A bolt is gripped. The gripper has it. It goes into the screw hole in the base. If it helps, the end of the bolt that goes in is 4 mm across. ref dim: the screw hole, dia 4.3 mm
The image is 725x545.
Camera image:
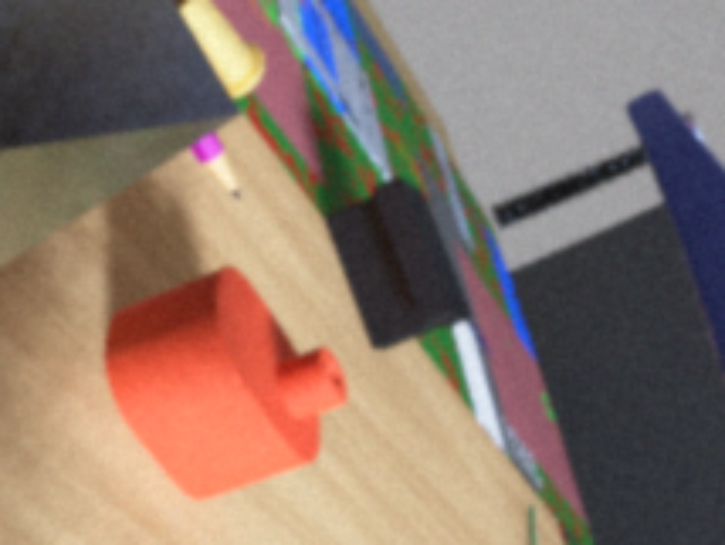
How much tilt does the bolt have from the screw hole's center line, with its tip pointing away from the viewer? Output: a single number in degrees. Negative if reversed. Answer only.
2
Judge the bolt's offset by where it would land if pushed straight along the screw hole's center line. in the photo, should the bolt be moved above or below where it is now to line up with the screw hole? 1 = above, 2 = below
2
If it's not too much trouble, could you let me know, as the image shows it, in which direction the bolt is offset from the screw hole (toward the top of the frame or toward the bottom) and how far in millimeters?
Toward the top of the frame, 12.8 mm
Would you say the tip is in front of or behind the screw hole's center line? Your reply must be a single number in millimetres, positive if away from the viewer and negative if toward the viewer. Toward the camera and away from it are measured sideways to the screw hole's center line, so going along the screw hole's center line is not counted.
-39.8
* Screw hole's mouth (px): [334, 373]
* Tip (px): [495, 218]
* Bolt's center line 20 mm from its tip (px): [628, 161]
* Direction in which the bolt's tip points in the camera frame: [-0.88, 0.41, 0.23]
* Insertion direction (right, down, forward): [-0.89, 0.43, 0.19]
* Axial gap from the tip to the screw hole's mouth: 41.4 mm
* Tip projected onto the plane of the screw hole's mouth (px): [234, 328]
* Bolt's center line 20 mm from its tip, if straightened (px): [626, 158]
